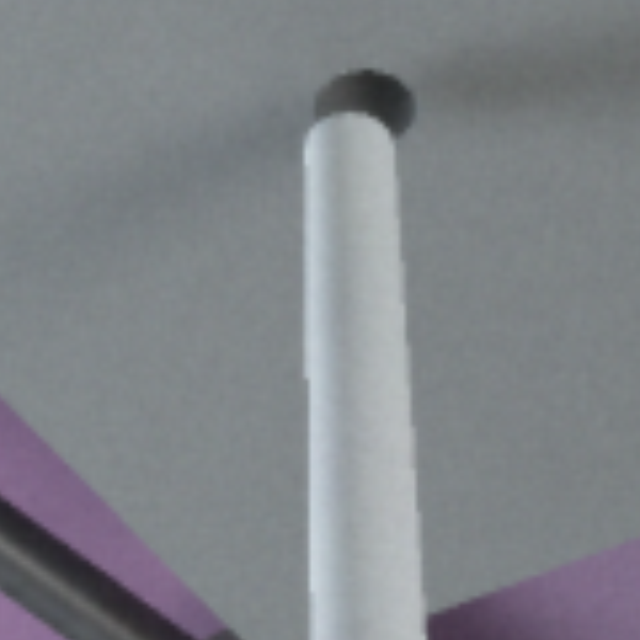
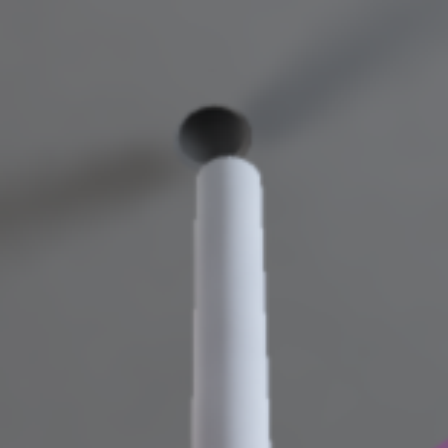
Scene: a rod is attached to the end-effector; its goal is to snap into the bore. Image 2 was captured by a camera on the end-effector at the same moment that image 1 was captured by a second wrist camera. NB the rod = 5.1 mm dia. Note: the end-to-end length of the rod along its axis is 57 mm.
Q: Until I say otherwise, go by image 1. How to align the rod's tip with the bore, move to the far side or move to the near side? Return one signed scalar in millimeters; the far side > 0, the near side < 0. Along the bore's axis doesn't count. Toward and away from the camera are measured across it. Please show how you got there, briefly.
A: Image 1: tip at [349, 143], bore at [369, 112]
Image 2: tip at [228, 178], bore at [212, 138]
Let g be the gap along the axis, d the offset away from image 1's camera, and s the offset to the right in image 1
s ≈ -0.9 mm
In image 1 it looks 1.9 mm out along the axis: 0.67 g + 0.74 d = 1.9
In image 2 it looks 3.3 mm out along the axis: 0.55 g - 0.8 d - 0.21 s = 3.3
Solving: g = 4.1 mm, d = -1.1 mm
Answer: 1.1
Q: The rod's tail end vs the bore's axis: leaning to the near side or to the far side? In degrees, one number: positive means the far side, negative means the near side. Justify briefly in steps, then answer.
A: If it were straight, the rod would be seen about 43° from end-on
It's seen about 38° from end-on
Its tail end leans 43 - 38 = 5° to the near side, so its tip points to the far side
Answer: -5
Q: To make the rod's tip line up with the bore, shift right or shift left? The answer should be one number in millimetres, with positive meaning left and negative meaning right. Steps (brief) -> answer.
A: Tip at [349, 143], bore at [369, 112]
Gap along the axis ≈ 4.0 mm
Pushed straight in, it lands at [355, 96]
Its miss has a component of 15.4 px left
Scale that way ≈ 17.04 px/mm
Offset = 15.4 / 17.04 = 0.9 mm
Answer: -0.9
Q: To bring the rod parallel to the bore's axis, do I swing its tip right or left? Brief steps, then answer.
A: Tip at [349, 143]
30 mm back along its center line: [365, 556]
If it were straight, that would be at [288, 588]
The difference has a component of 71.3 px right
At about 21.59 px/mm, that's 71.3 / 21.59 = 3.3 mm
Its tail end leans asin(3.3 / 30) = 6° that way, so its tip points left
Answer: right
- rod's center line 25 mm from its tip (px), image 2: [230, 422]
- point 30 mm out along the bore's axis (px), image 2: [265, 394]
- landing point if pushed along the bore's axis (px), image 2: [222, 150]
